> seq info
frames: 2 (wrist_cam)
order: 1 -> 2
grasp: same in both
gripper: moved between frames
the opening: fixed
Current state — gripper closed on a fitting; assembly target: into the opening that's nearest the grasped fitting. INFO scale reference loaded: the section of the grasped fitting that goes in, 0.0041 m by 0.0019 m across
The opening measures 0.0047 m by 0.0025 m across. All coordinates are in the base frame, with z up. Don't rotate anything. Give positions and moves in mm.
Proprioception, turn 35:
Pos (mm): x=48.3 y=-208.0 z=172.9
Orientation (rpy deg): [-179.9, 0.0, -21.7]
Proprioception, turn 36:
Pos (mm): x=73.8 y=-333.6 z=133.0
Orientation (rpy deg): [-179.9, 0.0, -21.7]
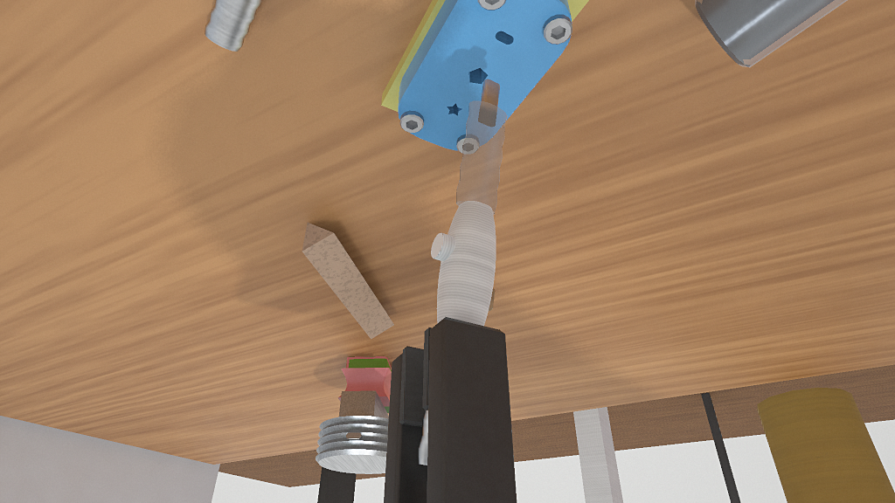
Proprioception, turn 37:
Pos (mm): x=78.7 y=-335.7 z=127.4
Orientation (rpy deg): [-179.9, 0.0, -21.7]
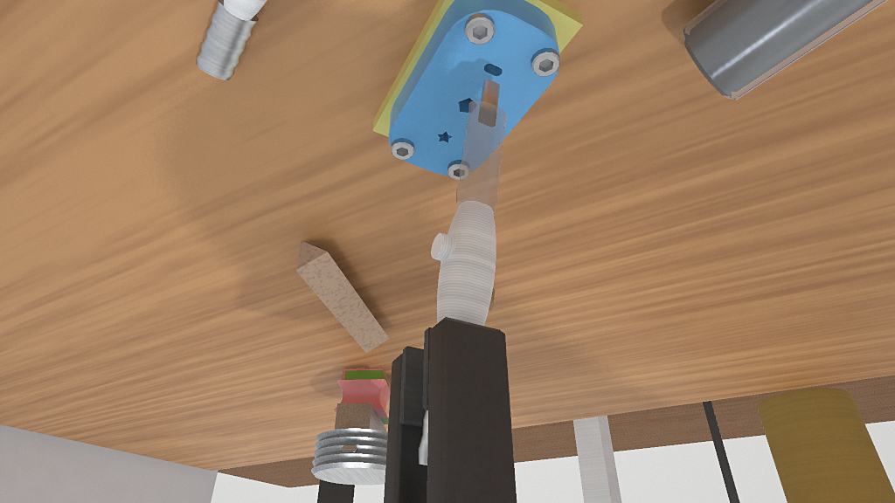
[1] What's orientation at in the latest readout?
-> [-179.9, 0.0, -21.7]
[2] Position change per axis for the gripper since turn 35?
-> x=30.4 y=-127.7 z=-45.5
